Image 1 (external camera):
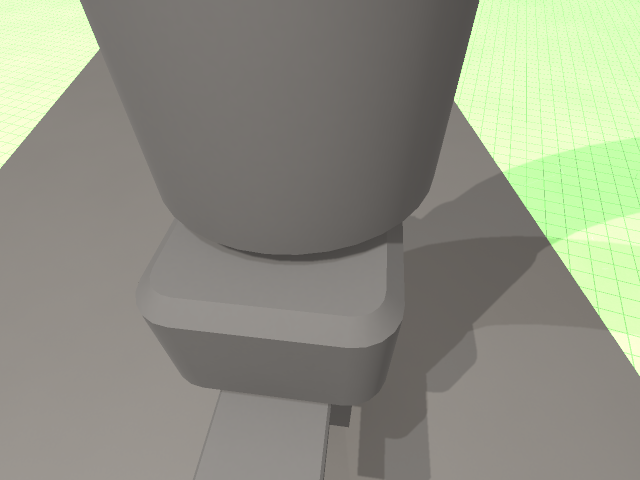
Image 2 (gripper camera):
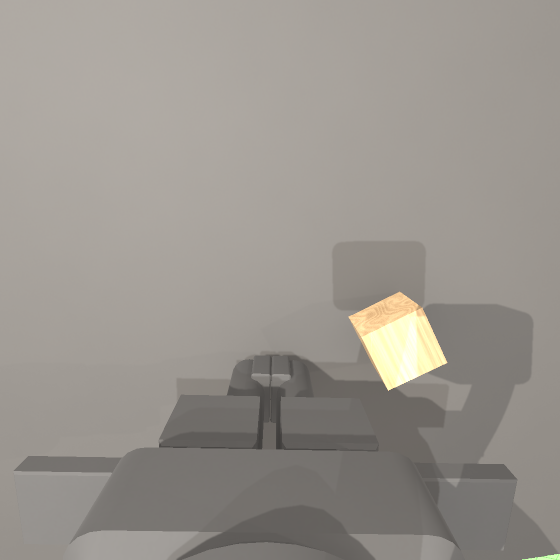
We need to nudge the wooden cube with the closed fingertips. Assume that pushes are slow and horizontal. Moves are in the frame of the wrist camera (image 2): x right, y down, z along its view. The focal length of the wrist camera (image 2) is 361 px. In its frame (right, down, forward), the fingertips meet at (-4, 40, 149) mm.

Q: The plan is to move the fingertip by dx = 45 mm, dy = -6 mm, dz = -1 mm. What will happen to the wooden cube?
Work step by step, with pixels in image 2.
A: The push goes from (271, 377) to (380, 362).
In image 2, it goes mostly right.
The center of mass is at (394, 338). Projected to the push's height, it's at (391, 335).
The push's line passes below the center of mass.
Pushing right, below the center of mass, turns it counterclockwise.
Answer: It slides, and turns counterclockwise by about 50° (seen from above).

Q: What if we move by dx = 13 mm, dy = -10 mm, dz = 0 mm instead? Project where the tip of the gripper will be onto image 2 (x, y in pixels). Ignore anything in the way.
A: (302, 352)

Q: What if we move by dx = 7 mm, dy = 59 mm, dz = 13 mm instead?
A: (287, 500)

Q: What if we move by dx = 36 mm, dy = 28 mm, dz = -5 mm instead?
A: (362, 450)
